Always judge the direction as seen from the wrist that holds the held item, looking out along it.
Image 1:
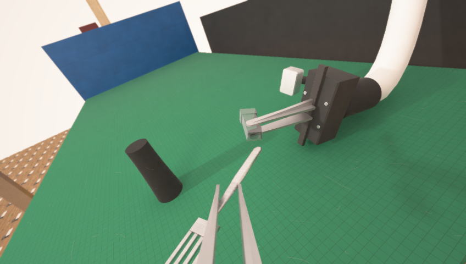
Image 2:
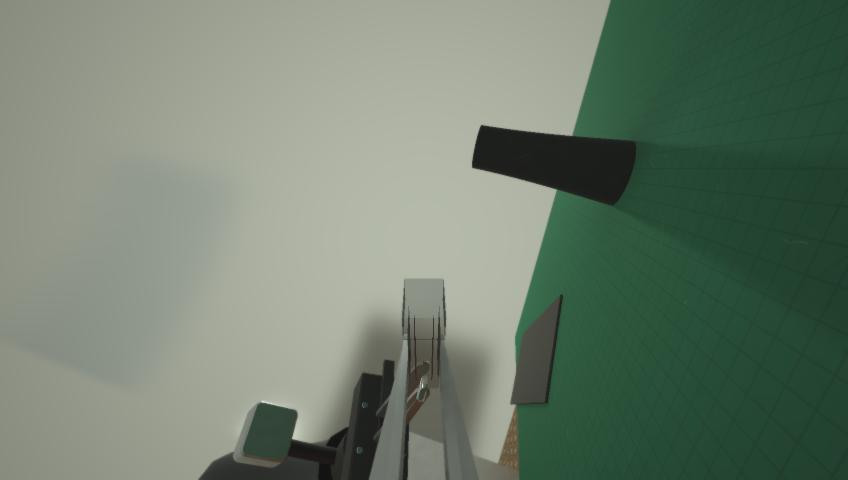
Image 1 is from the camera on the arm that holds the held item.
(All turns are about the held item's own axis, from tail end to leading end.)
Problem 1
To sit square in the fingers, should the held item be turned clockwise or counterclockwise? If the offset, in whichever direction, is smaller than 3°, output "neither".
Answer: Clockwise
